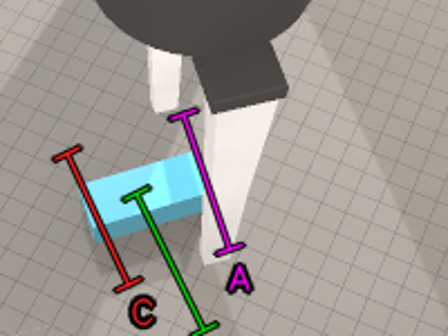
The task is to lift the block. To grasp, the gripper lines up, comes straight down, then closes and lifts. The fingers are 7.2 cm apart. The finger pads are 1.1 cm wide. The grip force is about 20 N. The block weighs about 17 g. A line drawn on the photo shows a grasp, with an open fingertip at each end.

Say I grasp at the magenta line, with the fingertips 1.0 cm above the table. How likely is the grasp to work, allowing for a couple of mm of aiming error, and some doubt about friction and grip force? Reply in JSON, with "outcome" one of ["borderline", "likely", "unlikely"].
{"outcome": "likely"}
